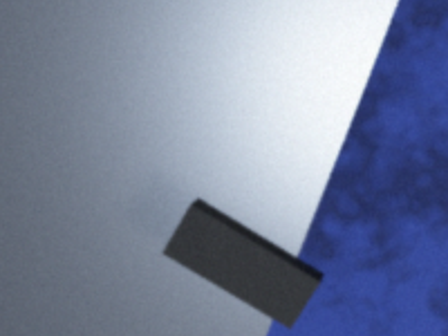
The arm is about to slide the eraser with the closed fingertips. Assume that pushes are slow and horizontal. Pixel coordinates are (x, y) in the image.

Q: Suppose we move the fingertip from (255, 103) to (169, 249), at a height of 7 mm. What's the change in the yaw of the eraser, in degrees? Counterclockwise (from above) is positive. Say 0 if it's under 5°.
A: 36
